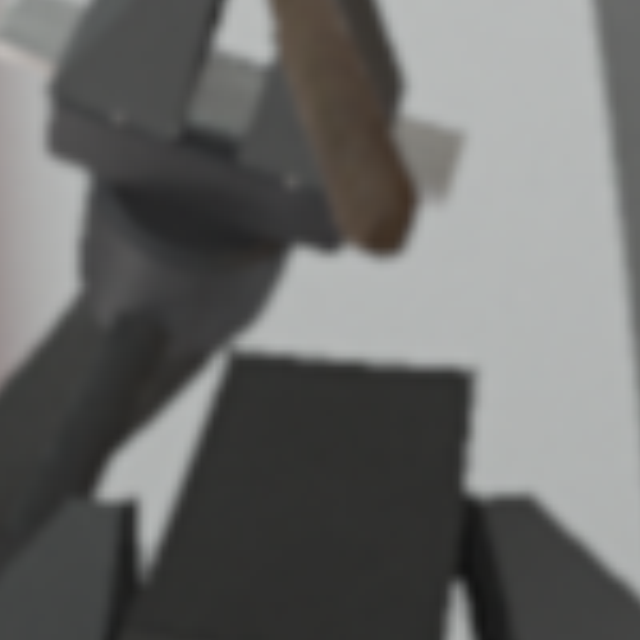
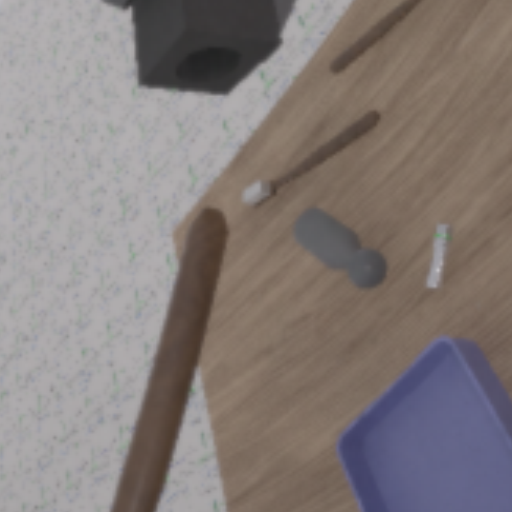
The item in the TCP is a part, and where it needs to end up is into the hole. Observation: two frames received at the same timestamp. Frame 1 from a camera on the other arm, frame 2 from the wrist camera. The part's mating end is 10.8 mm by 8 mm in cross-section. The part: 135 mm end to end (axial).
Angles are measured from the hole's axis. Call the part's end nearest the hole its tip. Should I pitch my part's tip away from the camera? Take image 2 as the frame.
No.
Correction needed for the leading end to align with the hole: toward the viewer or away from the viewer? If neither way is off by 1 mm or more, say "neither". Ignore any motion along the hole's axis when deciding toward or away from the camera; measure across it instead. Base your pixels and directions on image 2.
Toward
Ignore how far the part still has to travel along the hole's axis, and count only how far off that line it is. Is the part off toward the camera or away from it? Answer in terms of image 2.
away
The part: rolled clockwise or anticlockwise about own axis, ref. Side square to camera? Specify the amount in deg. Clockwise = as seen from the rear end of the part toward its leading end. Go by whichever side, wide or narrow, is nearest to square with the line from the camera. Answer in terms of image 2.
Unclear from this view: somewhere between 10 deg clockwise and 18 deg anticlockwise. A closer look or another angle would help.
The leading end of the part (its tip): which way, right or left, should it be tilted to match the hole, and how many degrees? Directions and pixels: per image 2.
Left, 17°
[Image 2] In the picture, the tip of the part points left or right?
right
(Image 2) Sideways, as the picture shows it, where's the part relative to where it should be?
Too far left
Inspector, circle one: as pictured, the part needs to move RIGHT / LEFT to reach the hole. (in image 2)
Right
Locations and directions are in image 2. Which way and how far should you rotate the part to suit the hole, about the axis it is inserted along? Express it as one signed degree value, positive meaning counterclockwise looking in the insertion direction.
-16°
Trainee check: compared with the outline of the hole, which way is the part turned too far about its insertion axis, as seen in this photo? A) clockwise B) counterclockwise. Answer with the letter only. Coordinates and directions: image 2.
B
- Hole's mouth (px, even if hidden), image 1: (348, 456)
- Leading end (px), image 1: (390, 237)
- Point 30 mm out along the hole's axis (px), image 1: (386, 281)
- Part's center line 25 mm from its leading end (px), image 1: (345, 124)
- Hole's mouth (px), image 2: (208, 65)
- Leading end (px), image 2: (212, 214)
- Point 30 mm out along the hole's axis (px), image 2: (224, 203)
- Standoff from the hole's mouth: 30.4 mm
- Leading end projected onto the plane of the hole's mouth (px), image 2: (196, 78)
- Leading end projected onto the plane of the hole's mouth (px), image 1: (352, 412)
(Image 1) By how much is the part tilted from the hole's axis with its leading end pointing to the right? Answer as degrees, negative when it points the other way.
19
